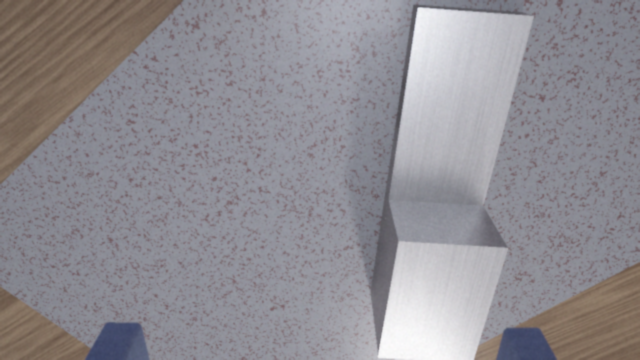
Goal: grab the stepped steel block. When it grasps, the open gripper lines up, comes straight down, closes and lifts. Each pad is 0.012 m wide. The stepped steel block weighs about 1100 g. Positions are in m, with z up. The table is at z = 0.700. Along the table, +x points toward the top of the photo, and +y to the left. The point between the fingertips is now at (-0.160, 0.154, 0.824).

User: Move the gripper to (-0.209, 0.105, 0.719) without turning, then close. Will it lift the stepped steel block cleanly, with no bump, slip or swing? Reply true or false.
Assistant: true

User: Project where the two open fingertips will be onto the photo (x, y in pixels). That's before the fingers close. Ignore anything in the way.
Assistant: (365, 239) and (510, 241)

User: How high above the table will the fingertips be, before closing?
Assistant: 0.019 m

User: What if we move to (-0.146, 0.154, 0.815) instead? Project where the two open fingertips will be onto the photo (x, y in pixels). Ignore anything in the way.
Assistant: (152, 259) and (493, 263)

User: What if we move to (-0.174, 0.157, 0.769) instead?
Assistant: (209, 240) and (417, 243)
